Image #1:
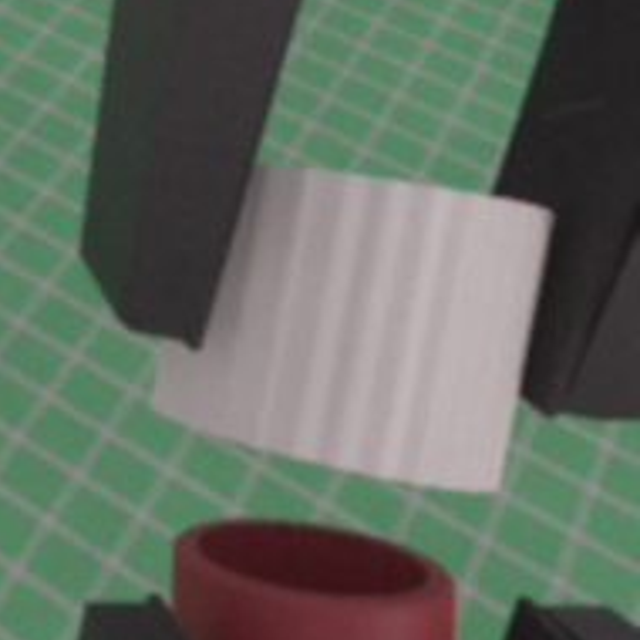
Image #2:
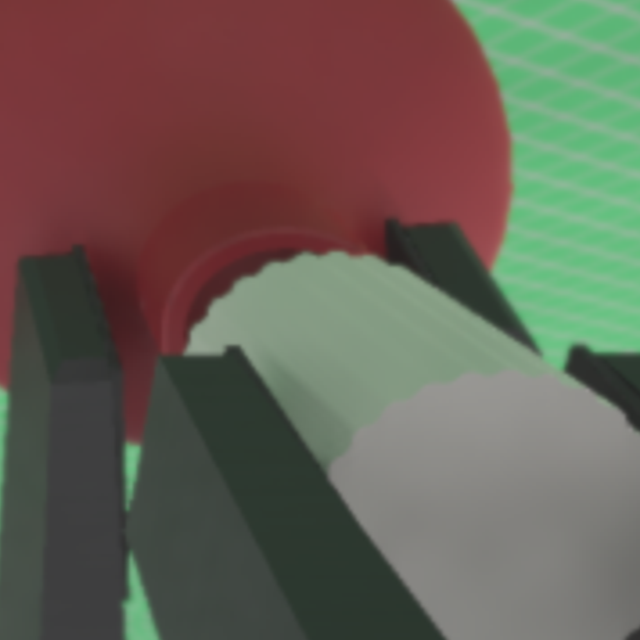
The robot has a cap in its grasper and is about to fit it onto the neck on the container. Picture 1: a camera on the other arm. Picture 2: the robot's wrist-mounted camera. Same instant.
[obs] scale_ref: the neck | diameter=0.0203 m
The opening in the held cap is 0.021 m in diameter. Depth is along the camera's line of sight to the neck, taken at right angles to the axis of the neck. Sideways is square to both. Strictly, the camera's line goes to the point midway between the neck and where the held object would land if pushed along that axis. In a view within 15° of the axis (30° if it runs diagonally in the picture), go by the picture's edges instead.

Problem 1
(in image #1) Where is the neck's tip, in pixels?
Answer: (308, 557)
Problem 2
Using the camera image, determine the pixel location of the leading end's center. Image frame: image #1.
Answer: (314, 443)
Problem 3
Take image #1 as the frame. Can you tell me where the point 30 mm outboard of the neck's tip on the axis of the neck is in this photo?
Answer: (319, 189)
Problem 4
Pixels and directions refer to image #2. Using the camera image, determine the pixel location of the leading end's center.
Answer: (322, 396)
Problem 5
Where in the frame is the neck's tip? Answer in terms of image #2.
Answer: (284, 336)
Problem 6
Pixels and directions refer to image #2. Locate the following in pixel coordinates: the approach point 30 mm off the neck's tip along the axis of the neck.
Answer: (422, 553)
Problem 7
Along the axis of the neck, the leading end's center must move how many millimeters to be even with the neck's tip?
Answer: 9.5 mm
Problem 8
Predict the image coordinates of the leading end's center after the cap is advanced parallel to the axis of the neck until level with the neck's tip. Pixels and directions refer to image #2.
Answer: (286, 339)
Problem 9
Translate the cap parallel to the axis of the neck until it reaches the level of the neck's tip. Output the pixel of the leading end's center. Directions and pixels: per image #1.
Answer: (311, 558)
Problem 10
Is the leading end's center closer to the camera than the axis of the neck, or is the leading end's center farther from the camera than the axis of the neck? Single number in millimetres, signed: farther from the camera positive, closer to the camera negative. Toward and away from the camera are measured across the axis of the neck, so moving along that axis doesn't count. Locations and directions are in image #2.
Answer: 0.3
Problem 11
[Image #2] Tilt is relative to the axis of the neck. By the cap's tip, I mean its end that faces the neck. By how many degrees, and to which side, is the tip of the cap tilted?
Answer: 11° to the left
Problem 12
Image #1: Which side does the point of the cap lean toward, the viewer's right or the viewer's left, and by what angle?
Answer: The viewer's left, 8°
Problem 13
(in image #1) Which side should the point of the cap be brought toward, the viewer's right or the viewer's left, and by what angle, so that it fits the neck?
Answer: The viewer's right, 8°
